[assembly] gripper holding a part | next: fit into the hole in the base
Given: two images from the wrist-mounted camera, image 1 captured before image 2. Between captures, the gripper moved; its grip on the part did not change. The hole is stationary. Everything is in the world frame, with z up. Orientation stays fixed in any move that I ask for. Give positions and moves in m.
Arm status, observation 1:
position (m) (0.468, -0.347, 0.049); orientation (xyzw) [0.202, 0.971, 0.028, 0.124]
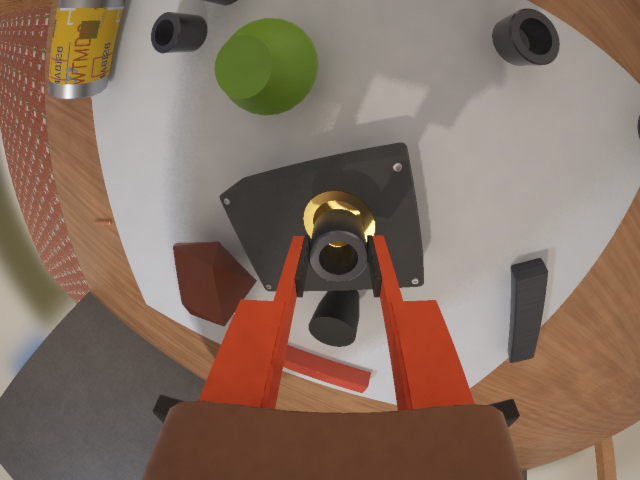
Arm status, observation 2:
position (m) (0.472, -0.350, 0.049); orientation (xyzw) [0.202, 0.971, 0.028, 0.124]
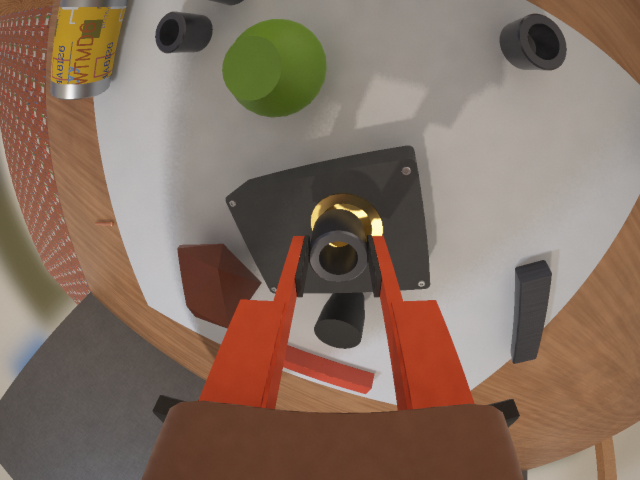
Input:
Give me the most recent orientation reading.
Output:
[0.202, 0.971, 0.028, 0.124]

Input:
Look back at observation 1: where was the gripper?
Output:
(0.468, -0.347, 0.049)

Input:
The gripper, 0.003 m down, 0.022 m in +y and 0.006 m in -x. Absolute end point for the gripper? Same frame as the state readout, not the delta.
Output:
(0.466, -0.328, 0.046)
